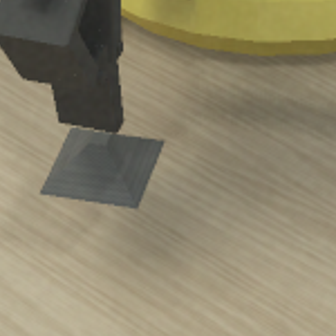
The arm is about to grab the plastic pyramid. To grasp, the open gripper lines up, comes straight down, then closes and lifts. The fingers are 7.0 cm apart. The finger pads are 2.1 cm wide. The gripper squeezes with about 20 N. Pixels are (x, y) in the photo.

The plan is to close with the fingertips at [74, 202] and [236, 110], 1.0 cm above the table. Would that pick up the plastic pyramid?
No
